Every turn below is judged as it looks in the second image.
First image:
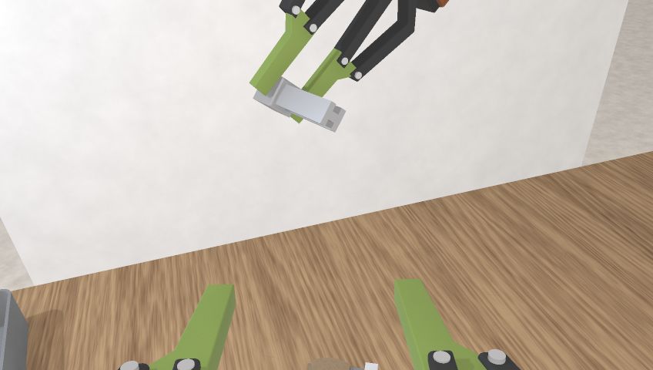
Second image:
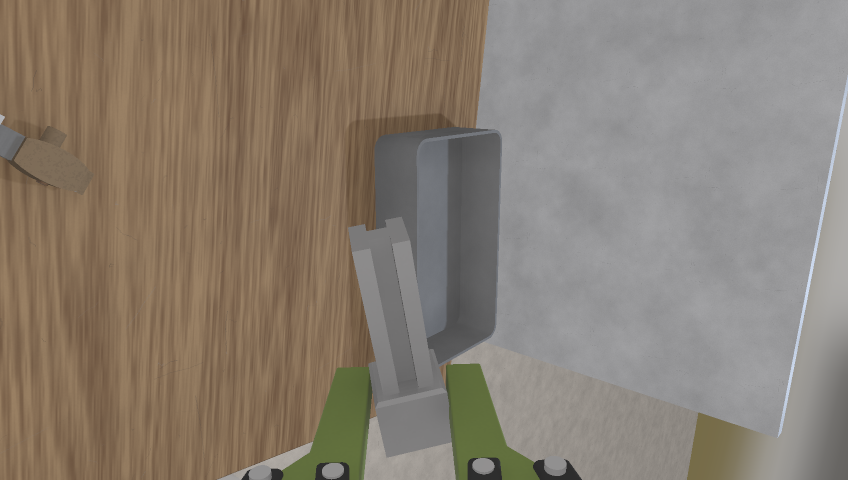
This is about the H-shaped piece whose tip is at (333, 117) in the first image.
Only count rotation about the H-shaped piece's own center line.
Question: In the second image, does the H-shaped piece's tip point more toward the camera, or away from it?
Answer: toward
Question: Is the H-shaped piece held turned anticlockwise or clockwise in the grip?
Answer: anticlockwise
